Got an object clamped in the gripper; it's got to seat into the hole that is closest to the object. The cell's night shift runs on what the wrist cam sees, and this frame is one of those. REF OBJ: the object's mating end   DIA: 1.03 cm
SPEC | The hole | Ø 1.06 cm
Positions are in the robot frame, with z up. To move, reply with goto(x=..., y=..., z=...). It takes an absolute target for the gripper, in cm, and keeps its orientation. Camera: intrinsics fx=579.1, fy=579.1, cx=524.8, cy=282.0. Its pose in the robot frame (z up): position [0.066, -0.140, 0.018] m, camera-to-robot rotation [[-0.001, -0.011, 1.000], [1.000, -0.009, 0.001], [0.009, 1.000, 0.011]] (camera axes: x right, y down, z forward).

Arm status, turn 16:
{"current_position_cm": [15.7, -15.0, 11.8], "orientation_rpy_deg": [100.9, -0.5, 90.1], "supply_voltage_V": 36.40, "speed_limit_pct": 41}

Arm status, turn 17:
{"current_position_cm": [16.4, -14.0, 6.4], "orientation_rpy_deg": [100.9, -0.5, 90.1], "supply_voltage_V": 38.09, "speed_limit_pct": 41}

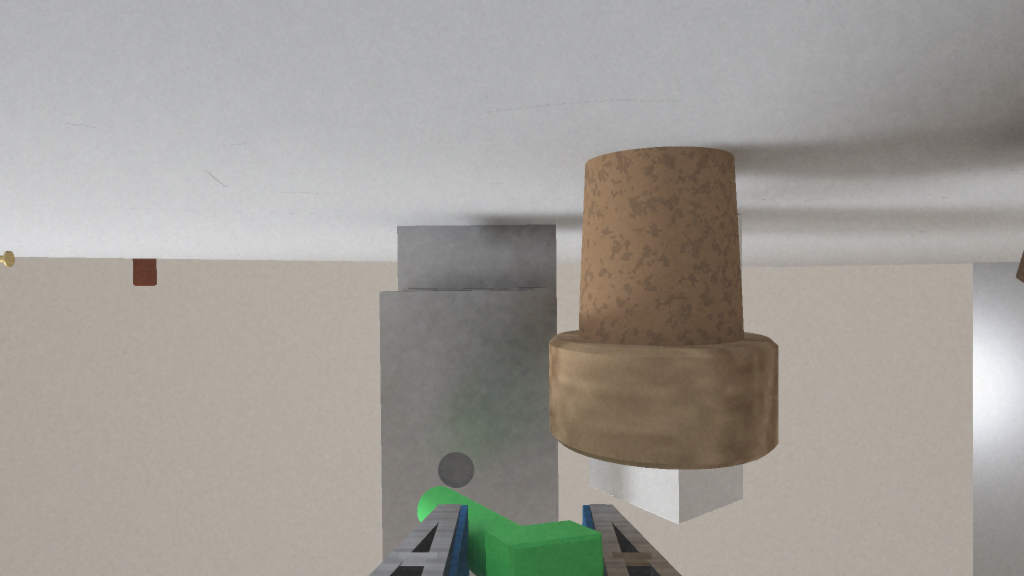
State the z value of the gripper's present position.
6.4
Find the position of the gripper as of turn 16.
[15.7, -15.0, 11.8]
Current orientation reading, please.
[100.9, -0.5, 90.1]
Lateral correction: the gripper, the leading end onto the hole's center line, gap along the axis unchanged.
goto(x=16.4, y=-13.9, z=6.4)
